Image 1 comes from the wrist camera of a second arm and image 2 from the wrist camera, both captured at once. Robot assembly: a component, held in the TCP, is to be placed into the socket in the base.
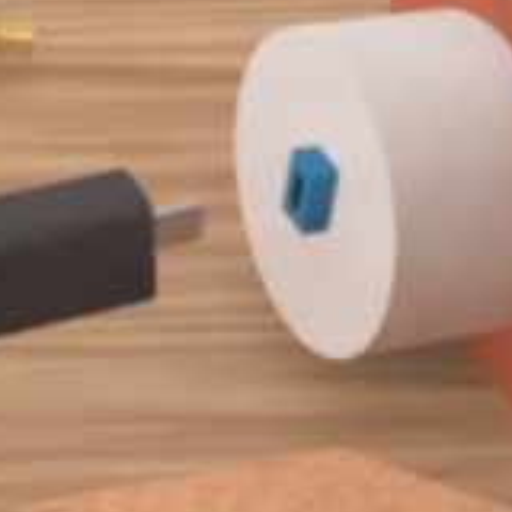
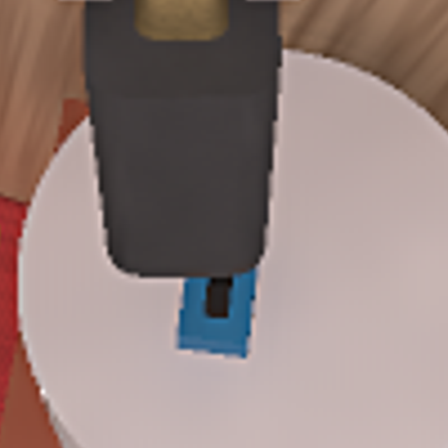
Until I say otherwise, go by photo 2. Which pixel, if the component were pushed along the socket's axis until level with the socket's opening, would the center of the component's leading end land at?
(187, 285)

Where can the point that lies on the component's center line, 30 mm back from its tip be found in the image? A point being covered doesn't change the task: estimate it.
(183, 50)

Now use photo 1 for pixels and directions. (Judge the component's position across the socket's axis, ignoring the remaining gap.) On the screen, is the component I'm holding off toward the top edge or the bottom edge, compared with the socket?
bottom

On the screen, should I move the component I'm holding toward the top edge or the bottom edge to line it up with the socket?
top

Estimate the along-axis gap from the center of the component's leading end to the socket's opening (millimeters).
16.0 mm

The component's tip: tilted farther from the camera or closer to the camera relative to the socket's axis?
Closer

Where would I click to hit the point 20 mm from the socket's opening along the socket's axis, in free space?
(165, 212)

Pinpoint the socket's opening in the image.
(296, 192)

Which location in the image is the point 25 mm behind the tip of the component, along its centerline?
(26, 259)

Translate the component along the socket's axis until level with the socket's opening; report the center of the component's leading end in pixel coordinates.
(306, 202)

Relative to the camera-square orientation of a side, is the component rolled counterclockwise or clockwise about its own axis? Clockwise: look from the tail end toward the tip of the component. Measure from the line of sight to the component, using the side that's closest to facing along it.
Clockwise

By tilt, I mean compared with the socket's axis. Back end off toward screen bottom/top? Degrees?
Toward screen bottom, 4.0°

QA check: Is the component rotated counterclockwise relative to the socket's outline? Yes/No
Yes

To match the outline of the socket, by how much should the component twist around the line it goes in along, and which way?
Clockwise, 8.2°.

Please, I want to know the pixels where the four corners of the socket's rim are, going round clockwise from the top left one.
(296, 169), (303, 179), (297, 214), (289, 204)

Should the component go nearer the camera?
No

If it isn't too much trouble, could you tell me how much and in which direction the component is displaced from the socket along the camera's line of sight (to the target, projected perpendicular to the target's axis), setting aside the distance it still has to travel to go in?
2.5 mm toward the camera

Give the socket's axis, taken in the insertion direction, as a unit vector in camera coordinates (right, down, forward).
[0.95, -0.10, 0.30]

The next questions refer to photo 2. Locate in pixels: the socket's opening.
(219, 286)

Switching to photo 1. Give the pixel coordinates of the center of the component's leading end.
(201, 218)

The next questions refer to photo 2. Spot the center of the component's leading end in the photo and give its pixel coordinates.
(186, 228)
